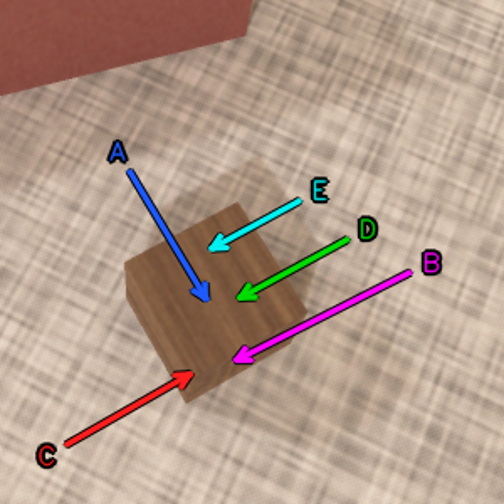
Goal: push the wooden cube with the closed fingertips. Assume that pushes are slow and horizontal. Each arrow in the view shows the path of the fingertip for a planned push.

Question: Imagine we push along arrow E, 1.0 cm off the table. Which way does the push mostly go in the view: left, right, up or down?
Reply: left

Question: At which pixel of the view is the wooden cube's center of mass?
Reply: [211, 304]

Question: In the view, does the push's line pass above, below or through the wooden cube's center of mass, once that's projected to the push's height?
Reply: Above it

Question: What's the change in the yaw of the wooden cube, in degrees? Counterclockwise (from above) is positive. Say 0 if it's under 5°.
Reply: 18
